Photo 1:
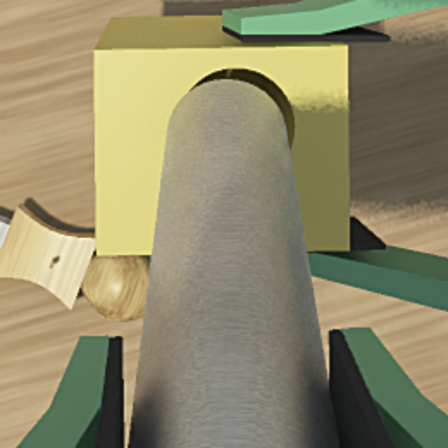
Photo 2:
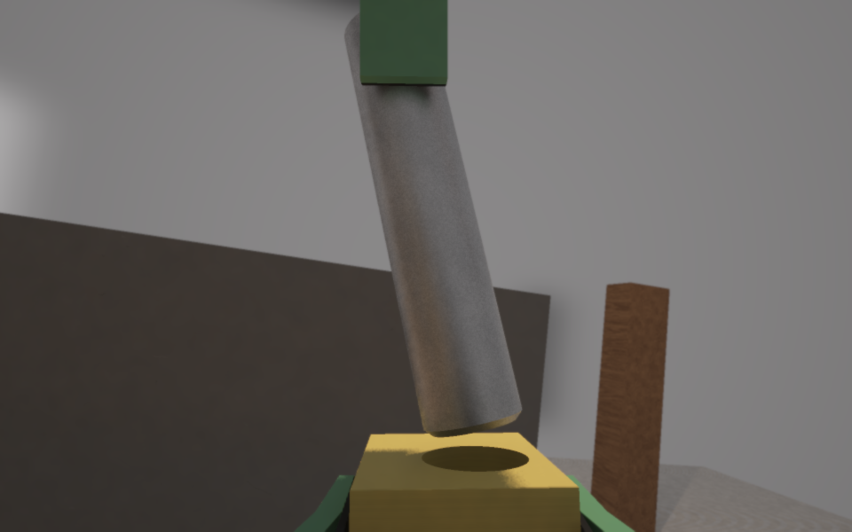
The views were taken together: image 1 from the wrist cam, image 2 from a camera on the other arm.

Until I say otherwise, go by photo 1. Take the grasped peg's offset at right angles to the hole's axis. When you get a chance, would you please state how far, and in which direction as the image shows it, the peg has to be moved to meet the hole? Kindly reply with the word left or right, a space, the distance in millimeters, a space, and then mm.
right 2.8 mm
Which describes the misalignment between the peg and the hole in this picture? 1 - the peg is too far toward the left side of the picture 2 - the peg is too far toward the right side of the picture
1
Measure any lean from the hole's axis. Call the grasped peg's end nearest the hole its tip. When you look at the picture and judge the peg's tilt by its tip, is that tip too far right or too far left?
The tip is too far right.
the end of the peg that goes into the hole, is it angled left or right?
right
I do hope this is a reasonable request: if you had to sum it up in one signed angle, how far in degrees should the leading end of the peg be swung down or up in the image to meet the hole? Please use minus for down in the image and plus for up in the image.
-12°
